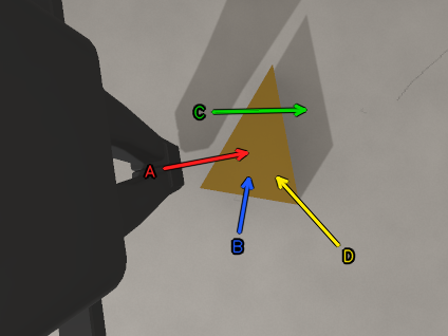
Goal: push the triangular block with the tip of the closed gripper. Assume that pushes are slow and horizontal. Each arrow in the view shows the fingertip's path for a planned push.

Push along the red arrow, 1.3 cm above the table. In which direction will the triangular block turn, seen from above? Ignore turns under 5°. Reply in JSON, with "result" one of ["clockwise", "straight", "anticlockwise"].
{"result": "anticlockwise"}
